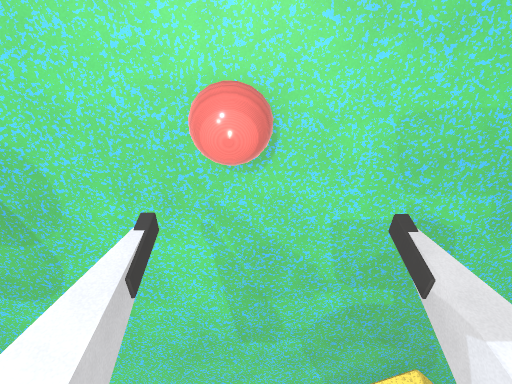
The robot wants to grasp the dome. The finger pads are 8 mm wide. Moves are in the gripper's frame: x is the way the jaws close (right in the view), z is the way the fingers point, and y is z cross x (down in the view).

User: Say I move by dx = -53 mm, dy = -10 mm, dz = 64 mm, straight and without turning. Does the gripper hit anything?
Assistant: Yes
